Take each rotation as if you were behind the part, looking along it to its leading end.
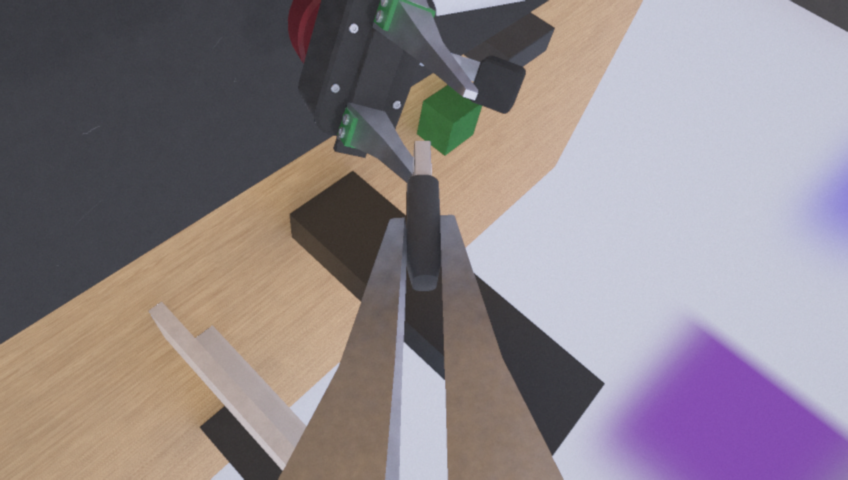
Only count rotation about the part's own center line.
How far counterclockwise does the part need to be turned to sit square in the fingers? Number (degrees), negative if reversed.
8
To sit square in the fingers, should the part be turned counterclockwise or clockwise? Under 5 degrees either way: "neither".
Counterclockwise
